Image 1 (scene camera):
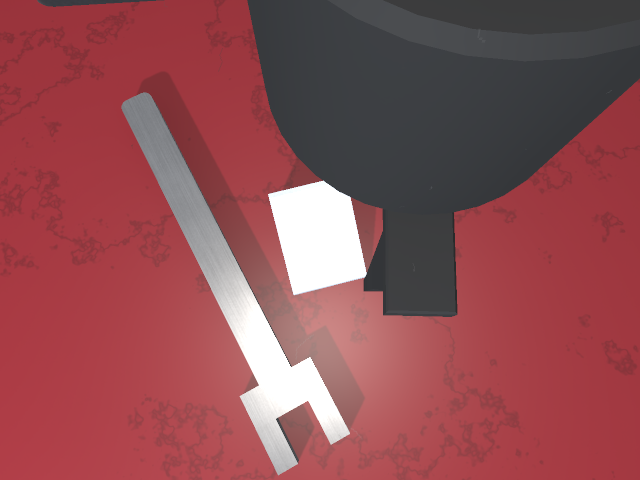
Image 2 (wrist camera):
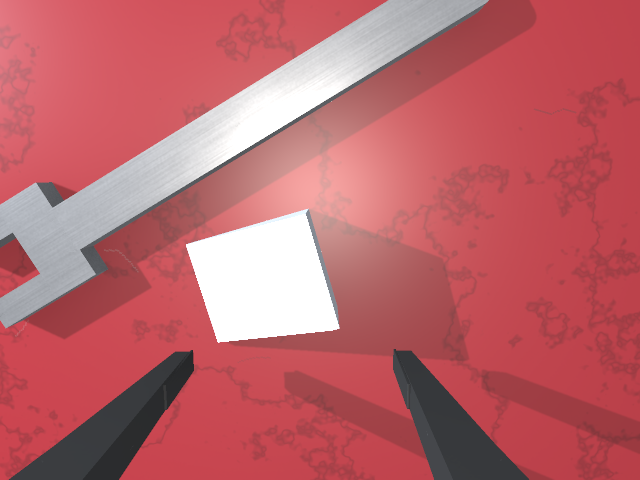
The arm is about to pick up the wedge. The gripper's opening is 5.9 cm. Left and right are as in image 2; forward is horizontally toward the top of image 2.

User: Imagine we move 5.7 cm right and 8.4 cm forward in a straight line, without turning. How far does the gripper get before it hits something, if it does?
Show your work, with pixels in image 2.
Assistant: Path of the gripper's tip: [293, 359] to [499, 65]
Height above the table: 1.7 cm to 1.7 cm
After 3.9 cm, a finger hits the wedge at [264, 243].
Answer: About 3.9 cm
